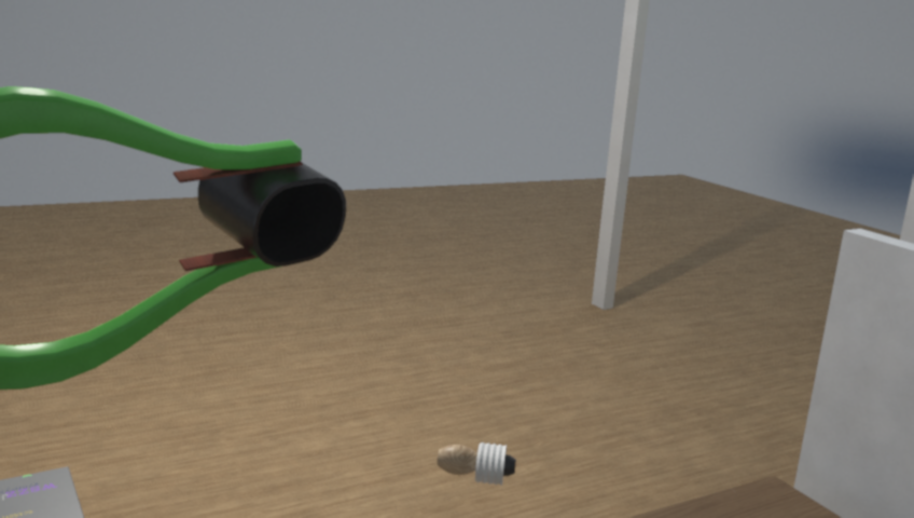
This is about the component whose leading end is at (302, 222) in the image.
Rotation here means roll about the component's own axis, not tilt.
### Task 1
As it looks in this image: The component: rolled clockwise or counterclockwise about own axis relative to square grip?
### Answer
Clockwise
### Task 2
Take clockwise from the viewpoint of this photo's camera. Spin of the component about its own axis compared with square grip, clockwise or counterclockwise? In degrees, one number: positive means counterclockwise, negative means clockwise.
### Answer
-6
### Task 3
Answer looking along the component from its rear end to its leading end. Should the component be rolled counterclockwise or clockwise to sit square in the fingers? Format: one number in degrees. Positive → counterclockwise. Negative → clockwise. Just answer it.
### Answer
-6
